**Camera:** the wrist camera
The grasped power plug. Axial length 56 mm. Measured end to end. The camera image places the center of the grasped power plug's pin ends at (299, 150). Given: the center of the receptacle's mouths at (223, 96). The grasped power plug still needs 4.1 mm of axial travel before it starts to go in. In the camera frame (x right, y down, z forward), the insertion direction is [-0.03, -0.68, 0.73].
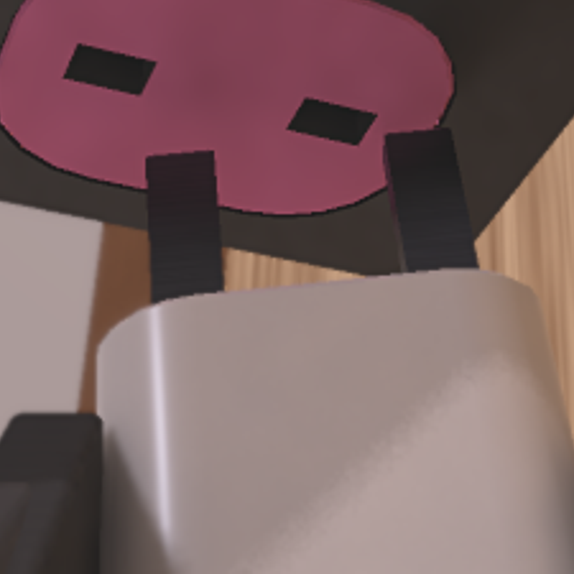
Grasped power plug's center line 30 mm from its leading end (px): (337, 461)
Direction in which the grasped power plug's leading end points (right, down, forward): [-0.12, -0.71, 0.69]
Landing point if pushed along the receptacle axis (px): (298, 115)
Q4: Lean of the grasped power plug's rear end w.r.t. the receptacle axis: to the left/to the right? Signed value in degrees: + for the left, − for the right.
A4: -5.3
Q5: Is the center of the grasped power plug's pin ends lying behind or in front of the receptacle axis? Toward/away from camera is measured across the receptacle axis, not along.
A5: Behind
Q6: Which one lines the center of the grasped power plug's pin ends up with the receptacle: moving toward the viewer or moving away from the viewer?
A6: Toward
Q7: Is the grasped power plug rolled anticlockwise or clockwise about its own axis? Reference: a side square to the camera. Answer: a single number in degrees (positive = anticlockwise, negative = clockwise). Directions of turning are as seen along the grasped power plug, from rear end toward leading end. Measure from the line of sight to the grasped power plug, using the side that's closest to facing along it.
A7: -3.7
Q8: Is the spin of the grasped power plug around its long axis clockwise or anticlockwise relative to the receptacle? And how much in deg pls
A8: Anticlockwise, 21.8°
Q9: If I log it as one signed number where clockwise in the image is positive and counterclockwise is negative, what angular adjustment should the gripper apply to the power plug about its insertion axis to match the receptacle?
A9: 21.8°
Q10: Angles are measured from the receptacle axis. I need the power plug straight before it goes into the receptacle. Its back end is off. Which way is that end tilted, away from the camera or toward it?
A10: Away from the camera.
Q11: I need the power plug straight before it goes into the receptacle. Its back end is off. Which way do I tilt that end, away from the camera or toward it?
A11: Toward the camera.
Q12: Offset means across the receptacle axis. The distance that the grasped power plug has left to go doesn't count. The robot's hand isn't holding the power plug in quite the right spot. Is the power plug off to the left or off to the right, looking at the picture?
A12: It's off to the right.
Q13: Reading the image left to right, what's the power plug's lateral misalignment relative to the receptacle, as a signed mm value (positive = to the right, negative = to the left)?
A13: +7.1 mm
